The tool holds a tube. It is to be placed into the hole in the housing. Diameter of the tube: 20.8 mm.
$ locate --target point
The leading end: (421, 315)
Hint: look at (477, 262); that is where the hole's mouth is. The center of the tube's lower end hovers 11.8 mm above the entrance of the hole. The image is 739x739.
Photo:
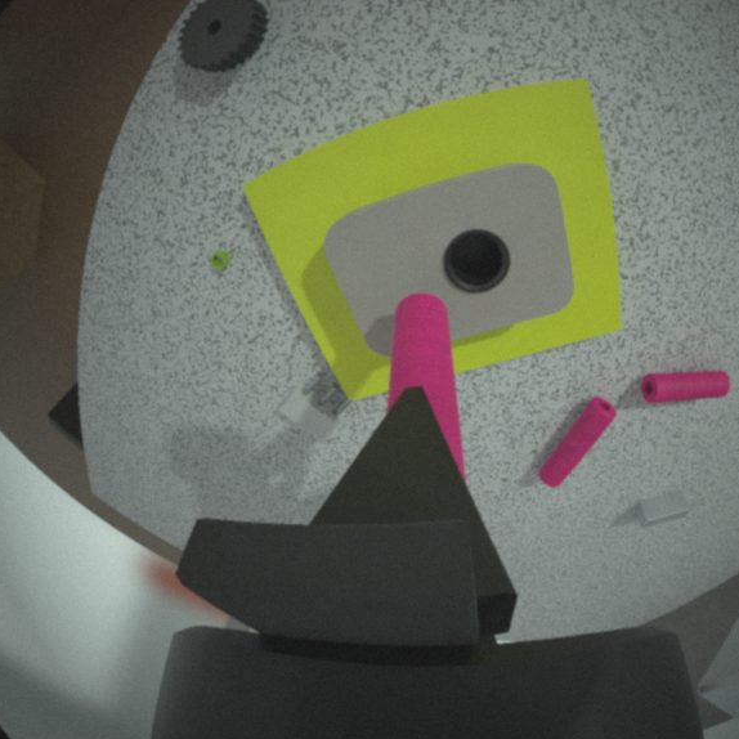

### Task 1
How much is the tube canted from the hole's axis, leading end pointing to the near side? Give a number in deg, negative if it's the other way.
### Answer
9
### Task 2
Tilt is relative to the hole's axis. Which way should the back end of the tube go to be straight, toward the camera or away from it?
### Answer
Toward the camera, by 9°.
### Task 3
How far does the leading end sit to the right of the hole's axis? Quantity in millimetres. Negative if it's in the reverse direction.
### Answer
-25.2
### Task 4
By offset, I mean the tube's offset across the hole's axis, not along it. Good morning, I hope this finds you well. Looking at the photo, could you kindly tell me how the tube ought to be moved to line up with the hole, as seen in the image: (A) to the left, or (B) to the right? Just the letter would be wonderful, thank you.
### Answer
B
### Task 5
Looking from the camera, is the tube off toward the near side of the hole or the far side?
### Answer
Far side
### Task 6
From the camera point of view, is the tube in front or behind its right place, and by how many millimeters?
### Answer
Behind, 14.3 mm
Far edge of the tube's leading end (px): (425, 335)
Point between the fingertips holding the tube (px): (424, 436)
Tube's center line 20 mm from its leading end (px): (421, 348)
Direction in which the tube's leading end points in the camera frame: [-0.05, -0.69, 0.72]
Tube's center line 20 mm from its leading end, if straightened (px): (420, 340)
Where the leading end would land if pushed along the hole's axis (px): (421, 303)
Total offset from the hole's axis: 29.0 mm
